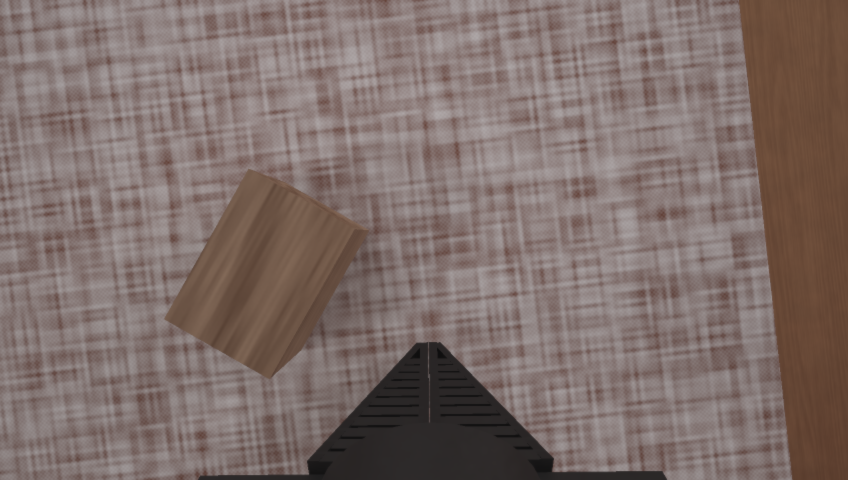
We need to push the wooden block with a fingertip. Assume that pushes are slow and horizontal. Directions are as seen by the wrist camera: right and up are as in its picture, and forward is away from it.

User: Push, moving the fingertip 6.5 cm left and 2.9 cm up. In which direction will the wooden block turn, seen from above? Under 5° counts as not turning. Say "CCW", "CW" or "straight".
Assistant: CW
